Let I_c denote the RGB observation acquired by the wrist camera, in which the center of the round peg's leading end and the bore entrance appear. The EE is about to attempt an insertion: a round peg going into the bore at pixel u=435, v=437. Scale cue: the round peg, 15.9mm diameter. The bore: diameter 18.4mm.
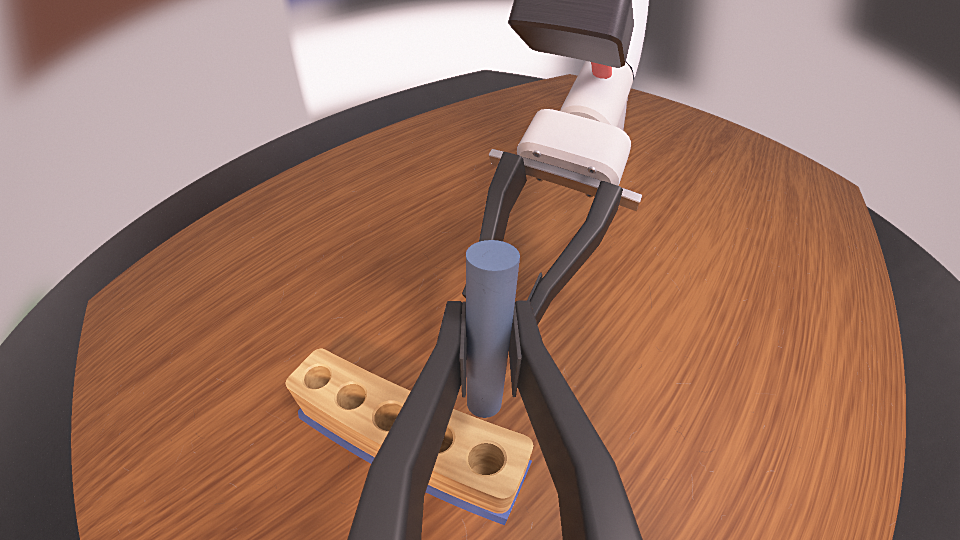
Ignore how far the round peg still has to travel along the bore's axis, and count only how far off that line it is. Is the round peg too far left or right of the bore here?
right
